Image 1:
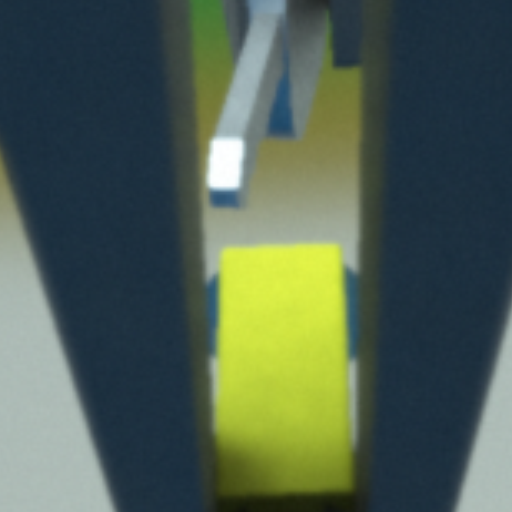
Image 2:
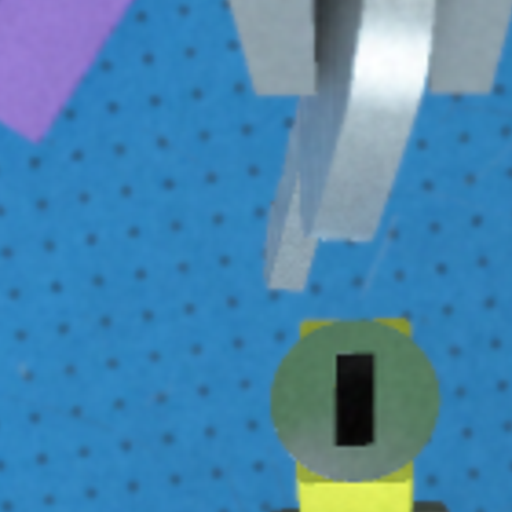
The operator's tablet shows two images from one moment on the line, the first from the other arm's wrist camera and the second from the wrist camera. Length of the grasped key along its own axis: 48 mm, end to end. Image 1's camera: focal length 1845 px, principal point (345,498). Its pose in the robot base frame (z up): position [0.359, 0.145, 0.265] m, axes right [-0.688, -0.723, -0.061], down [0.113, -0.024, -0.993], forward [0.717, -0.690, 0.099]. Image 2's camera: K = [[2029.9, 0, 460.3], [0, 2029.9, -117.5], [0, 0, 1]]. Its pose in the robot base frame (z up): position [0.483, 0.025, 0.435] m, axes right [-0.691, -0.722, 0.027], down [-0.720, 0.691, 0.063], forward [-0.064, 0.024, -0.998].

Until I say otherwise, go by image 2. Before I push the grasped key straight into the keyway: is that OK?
No. Tilt the grasped key's back end 9 degrees left, pivoting on its tip. Move the grasped key 4.5 mm right and 2.4 mm closer to the camera. Then guide it straight in.
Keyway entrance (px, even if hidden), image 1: (285,318)
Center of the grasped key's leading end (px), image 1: (224,197)
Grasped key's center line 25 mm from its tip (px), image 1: (273,32)
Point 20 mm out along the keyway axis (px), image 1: (282,154)
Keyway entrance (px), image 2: (355,399)
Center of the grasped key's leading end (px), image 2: (281,265)
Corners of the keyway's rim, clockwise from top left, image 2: (335,354), (374,353), (375,445), (335,446)
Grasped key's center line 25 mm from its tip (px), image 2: (334,65)
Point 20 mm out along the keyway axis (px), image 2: (352,278)
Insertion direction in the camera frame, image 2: [-0.03, 0.59, 0.80]
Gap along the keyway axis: 17.7 mm
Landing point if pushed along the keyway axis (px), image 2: (290,372)
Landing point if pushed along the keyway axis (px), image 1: (220,344)
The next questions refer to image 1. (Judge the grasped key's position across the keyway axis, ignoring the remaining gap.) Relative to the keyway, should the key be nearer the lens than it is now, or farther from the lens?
Nearer
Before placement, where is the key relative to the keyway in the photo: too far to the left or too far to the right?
It's too far to the left.
